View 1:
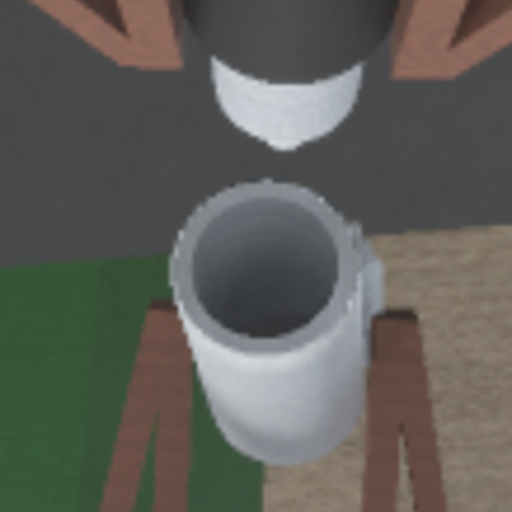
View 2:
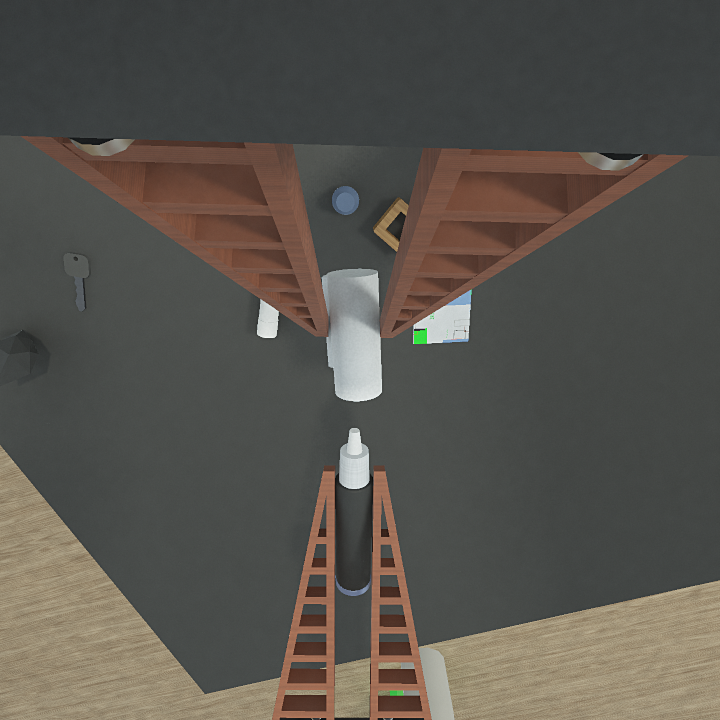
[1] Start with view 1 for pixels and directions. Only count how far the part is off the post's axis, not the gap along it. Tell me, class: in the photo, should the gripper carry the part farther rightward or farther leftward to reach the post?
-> It should carry it farther rightward.

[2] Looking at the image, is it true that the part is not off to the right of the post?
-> Yes

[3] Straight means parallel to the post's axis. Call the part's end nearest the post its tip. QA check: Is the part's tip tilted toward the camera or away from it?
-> The tip is tilted 4° toward the camera.

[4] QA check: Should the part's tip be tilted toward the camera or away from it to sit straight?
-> The tip should be tilted 4° away from the camera.

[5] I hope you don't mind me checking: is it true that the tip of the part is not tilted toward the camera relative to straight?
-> No

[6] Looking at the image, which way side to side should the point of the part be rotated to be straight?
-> Right

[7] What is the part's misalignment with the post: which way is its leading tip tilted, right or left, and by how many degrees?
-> Left, 3 degrees

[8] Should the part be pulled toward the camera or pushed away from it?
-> pushed
